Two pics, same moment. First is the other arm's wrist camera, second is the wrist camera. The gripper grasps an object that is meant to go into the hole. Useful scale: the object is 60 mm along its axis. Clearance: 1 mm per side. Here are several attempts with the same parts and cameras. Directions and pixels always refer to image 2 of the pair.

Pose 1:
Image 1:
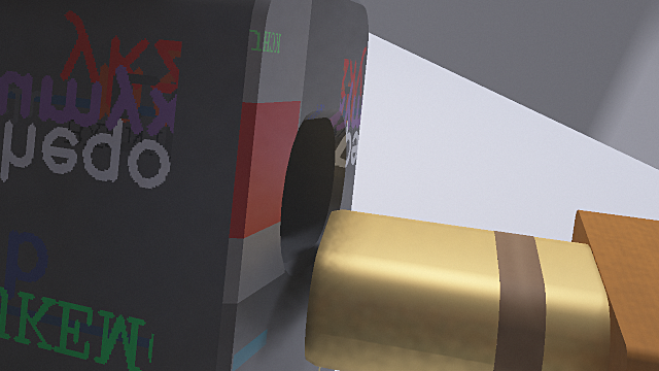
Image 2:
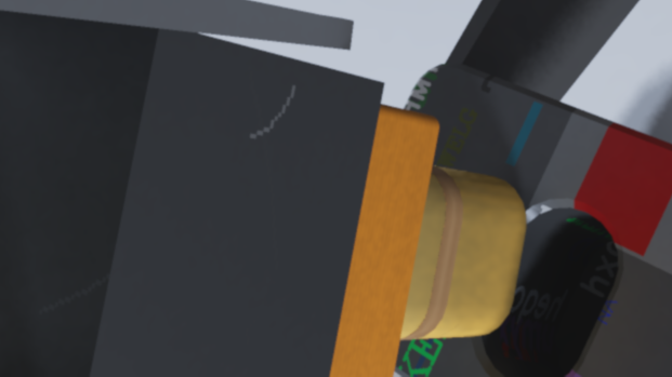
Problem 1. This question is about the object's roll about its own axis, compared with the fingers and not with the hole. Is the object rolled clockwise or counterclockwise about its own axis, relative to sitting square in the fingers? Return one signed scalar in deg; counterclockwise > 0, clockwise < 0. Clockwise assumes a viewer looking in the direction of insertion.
0

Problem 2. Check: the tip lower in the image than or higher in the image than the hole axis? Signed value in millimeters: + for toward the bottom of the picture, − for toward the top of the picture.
-2

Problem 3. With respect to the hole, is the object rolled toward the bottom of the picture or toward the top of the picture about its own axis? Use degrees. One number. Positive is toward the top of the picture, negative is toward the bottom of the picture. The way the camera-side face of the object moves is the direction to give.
+12

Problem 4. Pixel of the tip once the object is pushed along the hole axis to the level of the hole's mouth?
x=488, y=256

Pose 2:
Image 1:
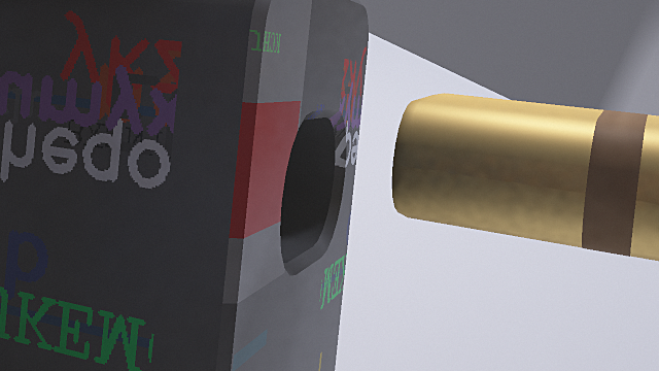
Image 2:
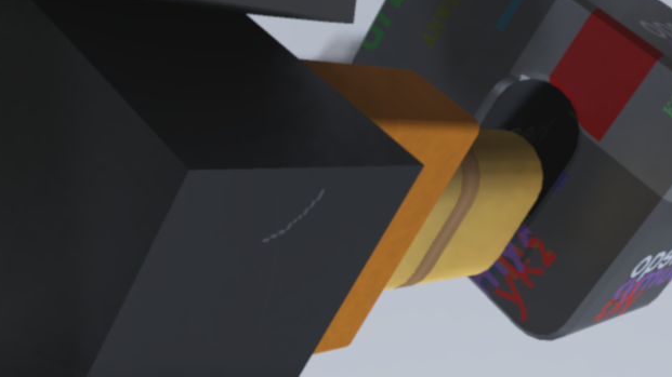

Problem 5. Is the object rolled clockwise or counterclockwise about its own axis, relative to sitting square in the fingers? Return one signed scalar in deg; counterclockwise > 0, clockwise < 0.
-26

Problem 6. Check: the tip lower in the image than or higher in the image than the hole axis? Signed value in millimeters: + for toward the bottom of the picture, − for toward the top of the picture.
+5

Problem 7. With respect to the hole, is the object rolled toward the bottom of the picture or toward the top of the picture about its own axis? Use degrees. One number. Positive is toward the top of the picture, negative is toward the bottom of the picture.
+4

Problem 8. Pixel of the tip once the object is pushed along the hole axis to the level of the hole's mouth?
x=522, y=196

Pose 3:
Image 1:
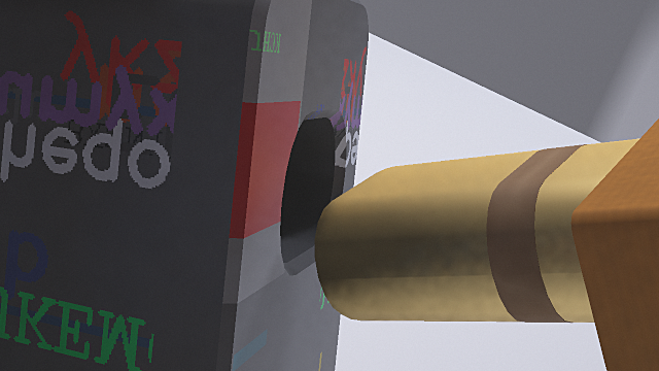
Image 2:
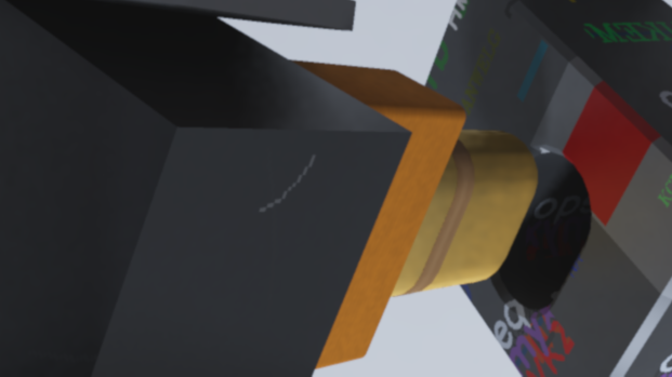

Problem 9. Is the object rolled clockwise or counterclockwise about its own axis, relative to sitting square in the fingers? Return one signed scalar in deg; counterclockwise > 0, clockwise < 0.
-18

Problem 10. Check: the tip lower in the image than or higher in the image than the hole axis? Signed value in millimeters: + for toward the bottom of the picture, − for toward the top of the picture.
-3

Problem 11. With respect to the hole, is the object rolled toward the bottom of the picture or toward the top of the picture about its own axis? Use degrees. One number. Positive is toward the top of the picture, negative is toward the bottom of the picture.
+12

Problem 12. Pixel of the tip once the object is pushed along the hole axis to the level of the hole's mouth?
x=522, y=202

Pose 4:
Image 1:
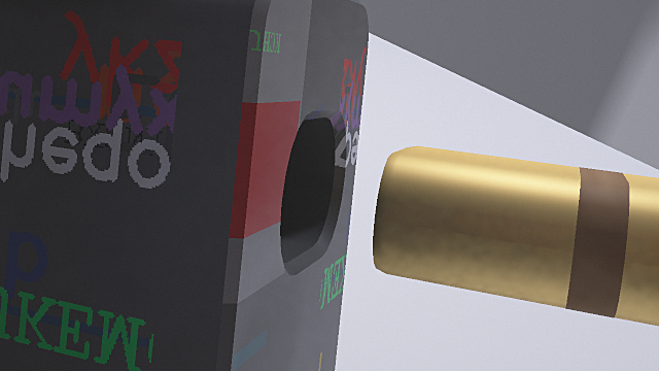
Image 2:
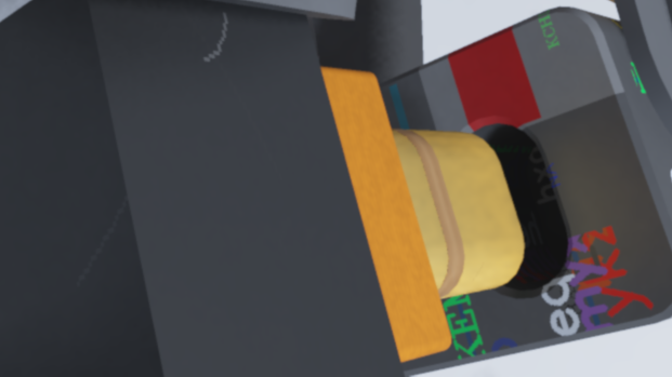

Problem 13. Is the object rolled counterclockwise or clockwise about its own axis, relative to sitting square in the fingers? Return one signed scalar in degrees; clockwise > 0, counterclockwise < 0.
-28

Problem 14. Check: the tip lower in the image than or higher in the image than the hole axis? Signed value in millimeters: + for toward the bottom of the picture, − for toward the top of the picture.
0

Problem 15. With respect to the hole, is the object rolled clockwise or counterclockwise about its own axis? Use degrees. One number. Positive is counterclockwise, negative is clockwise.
0

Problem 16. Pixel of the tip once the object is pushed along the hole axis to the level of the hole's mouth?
x=502, y=207

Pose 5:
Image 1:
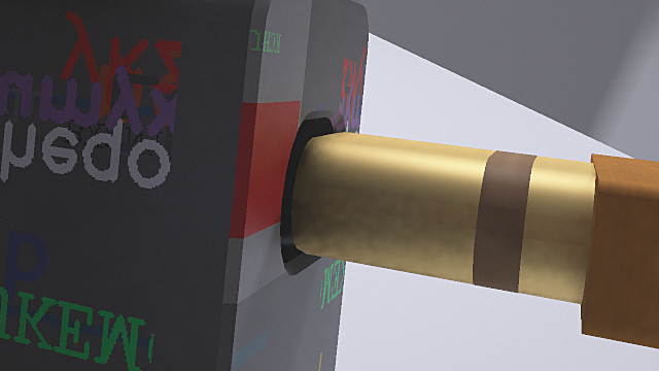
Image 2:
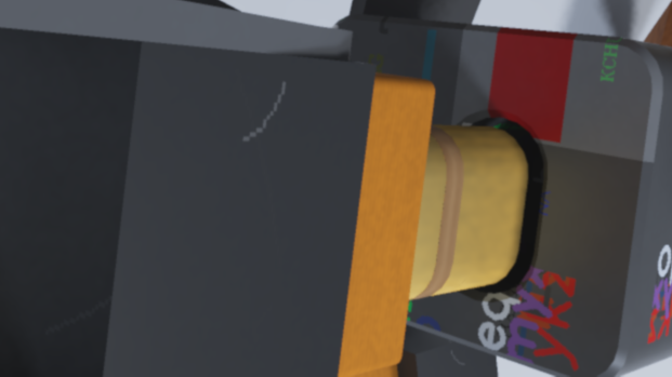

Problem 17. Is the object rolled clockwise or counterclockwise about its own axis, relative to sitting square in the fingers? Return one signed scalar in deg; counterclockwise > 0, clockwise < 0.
0

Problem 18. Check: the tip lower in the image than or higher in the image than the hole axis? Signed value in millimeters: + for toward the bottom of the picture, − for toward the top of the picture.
0

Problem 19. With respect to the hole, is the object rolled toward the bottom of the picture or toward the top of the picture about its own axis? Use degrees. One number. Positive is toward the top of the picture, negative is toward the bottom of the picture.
0

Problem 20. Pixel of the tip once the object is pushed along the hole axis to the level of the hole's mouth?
x=487, y=205
